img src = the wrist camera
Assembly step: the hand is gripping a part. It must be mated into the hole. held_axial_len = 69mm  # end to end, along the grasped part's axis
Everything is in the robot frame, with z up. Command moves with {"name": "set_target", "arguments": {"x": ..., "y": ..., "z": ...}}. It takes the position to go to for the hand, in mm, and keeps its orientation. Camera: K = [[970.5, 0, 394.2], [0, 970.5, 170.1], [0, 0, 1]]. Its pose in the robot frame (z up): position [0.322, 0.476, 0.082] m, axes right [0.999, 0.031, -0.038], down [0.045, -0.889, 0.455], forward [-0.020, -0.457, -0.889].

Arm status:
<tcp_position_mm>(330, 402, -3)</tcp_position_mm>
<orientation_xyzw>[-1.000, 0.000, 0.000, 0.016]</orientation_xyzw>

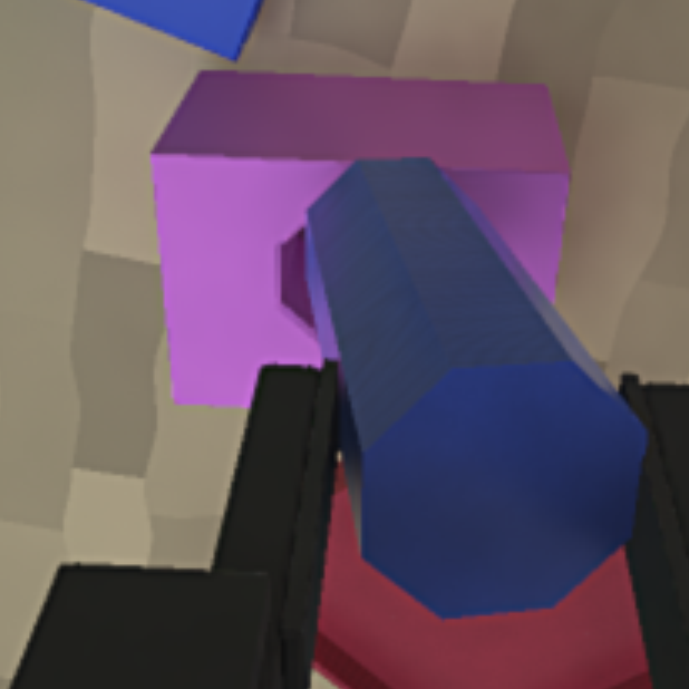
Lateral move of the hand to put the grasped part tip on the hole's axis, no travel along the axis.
{"name": "set_target", "arguments": {"x": 325, "y": 388, "z": -3}}

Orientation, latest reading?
[-1.000, 0.000, 0.000, 0.016]

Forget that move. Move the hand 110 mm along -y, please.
{"name": "set_target", "arguments": {"x": 330, "y": 292, "z": -3}}
